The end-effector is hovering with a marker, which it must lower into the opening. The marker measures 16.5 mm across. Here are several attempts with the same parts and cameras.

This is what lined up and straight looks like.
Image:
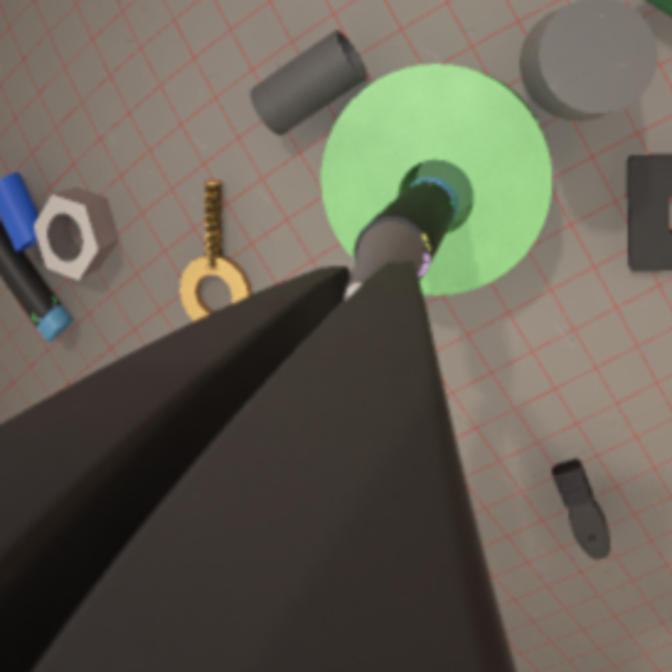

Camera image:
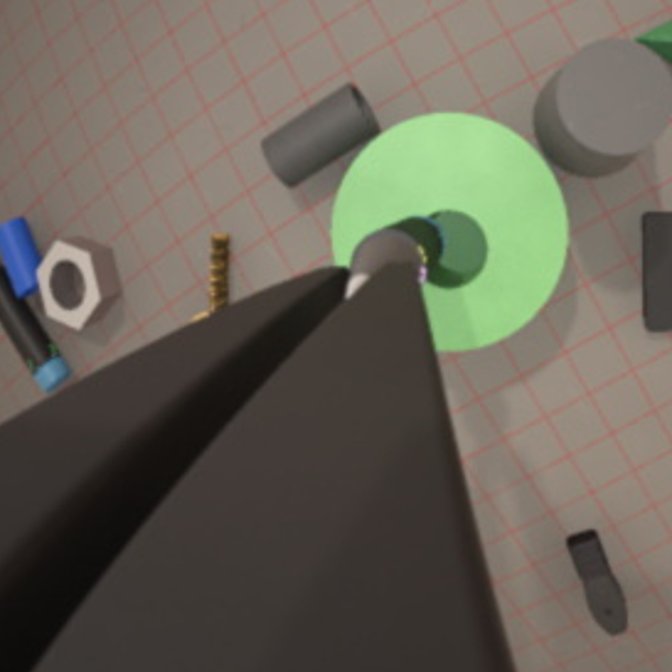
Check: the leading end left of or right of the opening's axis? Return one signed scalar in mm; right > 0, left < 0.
-8.5
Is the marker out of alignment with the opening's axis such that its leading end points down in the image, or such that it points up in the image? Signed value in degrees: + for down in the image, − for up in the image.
0
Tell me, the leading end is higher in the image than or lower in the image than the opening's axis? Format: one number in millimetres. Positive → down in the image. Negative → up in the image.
-2.6

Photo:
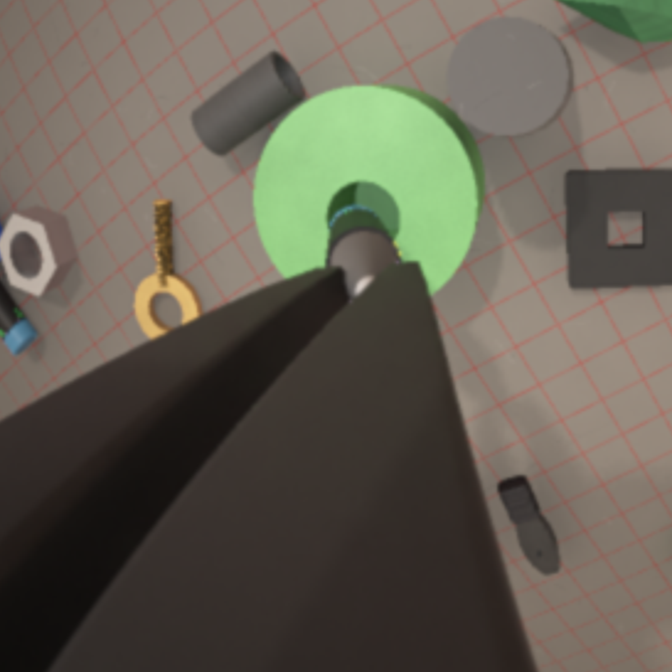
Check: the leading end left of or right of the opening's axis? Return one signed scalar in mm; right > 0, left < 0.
0.3
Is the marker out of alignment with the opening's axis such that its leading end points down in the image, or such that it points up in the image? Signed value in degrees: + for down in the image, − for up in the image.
5
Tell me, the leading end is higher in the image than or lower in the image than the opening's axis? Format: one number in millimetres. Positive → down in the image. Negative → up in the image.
2.0

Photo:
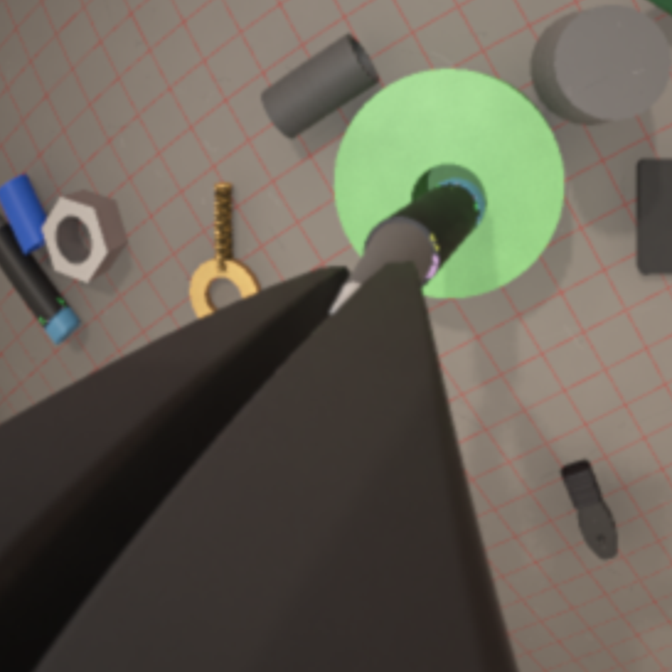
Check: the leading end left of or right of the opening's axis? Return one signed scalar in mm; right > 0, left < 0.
4.1
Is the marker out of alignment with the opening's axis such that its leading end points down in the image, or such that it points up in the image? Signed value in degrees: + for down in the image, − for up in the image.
1
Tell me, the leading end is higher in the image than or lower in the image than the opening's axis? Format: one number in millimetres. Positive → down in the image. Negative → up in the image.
-0.8

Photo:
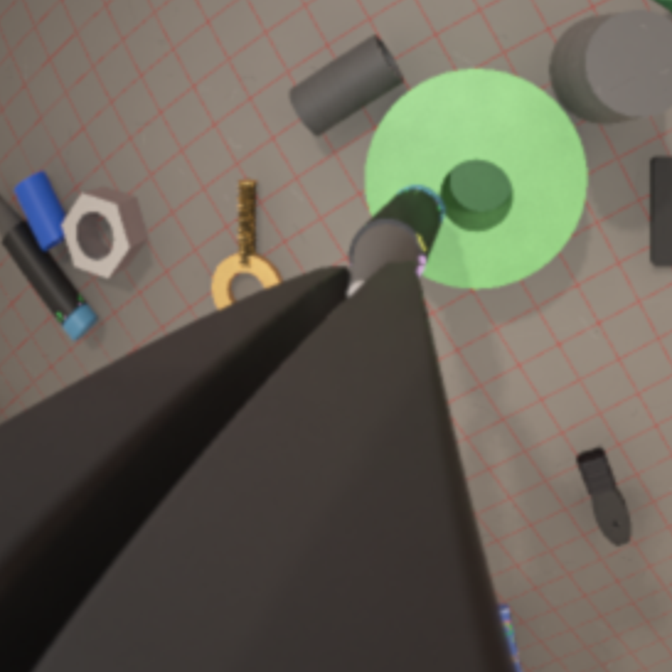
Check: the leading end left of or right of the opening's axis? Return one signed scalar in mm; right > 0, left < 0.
-16.5
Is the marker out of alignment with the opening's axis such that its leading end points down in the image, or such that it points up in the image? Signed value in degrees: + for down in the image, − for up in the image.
1
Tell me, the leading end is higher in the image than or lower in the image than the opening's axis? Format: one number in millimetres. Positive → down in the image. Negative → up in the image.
0.7

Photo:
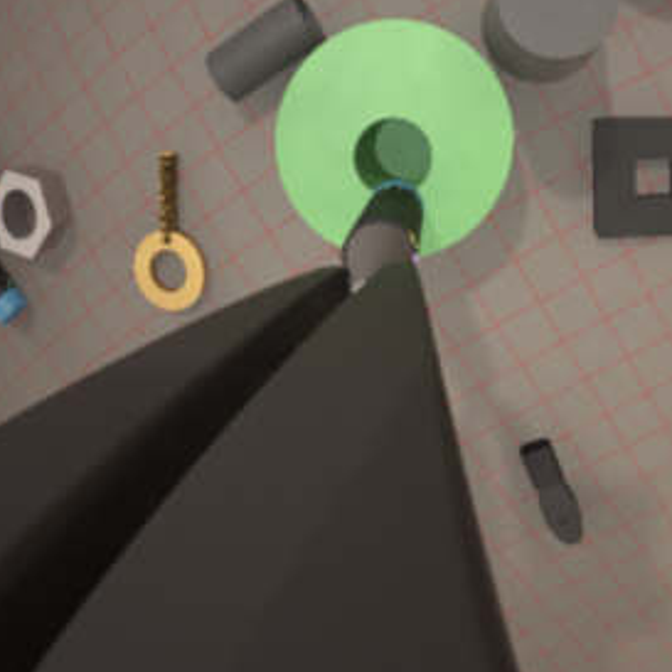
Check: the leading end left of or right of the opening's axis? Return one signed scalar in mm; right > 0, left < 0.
1.0
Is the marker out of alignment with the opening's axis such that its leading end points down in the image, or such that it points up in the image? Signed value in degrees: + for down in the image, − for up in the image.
0
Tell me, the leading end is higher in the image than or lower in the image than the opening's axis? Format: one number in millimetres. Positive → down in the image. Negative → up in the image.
14.5

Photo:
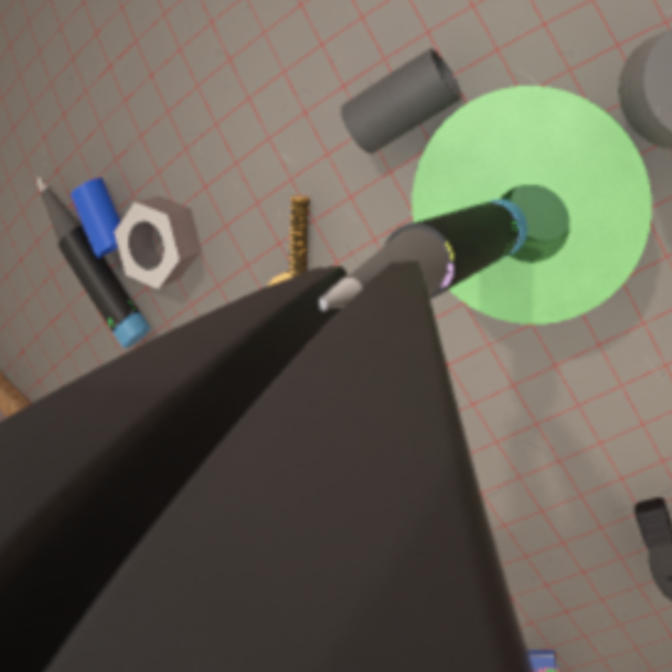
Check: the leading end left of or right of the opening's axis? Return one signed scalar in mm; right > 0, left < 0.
-7.6
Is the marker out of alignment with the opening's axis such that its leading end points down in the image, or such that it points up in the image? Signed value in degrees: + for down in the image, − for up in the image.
3
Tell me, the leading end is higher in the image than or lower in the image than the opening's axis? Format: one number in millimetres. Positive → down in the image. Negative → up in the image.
-0.2

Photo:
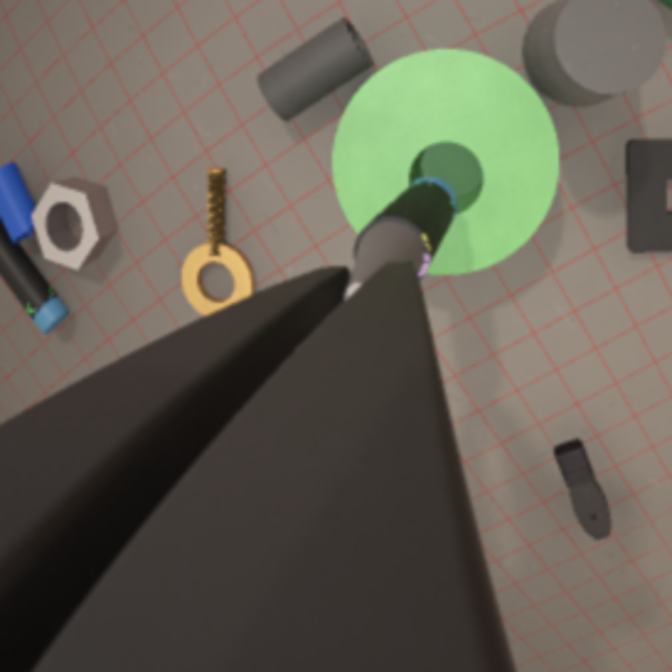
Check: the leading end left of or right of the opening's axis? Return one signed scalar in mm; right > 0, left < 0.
-3.5
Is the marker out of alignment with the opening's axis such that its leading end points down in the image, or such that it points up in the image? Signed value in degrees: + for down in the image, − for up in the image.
0
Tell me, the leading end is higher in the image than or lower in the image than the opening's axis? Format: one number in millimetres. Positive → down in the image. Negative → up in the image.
4.8
